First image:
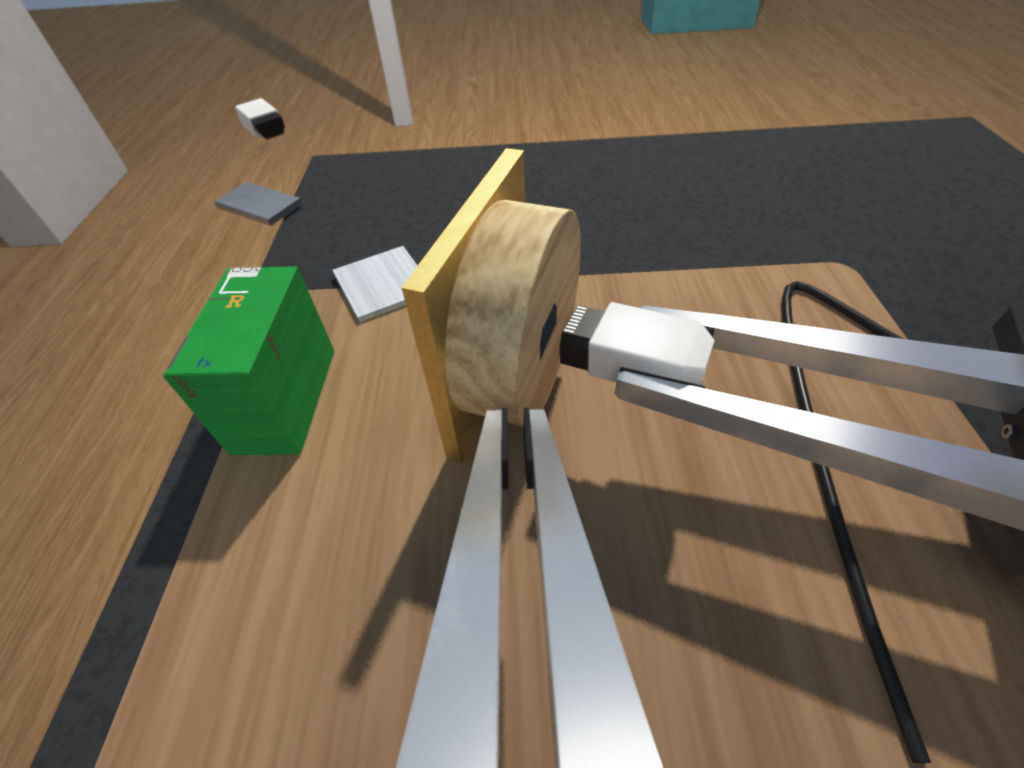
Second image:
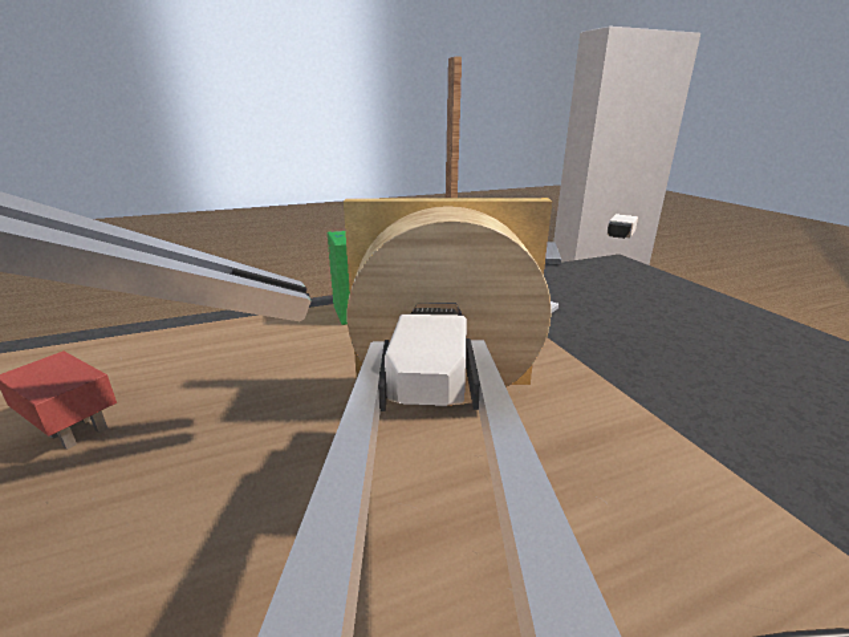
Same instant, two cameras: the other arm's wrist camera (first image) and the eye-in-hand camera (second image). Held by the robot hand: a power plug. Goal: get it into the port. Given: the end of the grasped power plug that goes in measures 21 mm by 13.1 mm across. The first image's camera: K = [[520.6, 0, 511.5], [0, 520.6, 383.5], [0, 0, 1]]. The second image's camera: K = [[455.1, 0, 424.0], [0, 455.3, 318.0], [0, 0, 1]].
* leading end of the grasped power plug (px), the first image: (570, 331)
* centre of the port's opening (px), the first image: (548, 328)
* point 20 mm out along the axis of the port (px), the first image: (601, 340)
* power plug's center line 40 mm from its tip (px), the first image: (681, 358)
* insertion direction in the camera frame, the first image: [-0.94, -0.23, 0.25]
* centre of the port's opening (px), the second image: (436, 318)
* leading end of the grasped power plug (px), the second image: (434, 323)
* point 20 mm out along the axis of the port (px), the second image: (438, 342)
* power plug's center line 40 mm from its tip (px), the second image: (425, 374)
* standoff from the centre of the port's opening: 8.5 mm
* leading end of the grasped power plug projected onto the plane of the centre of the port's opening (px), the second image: (434, 314)
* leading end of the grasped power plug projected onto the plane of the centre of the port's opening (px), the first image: (547, 326)
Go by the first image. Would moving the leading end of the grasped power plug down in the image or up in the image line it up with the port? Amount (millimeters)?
down, 0.8 mm
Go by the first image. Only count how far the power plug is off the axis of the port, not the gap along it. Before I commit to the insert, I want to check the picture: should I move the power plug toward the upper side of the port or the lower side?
Move it toward the lower side in the picture.
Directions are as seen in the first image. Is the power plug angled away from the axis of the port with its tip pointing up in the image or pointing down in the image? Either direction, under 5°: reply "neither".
neither
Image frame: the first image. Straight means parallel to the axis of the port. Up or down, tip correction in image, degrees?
Down 2°
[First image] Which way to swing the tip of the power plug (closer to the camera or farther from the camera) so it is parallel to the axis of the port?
closer
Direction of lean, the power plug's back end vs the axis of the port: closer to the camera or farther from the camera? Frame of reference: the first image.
closer
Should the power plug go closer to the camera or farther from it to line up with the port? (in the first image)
Farther
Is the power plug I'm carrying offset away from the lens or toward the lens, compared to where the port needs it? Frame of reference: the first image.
It's offset toward the lens.
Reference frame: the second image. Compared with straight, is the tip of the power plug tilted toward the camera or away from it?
The tip is tilted 4° away from the camera.
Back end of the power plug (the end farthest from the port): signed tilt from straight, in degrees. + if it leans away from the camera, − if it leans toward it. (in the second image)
-4°
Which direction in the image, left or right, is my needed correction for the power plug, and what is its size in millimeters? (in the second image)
Right, 0.7 mm
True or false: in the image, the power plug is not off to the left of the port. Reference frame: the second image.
False
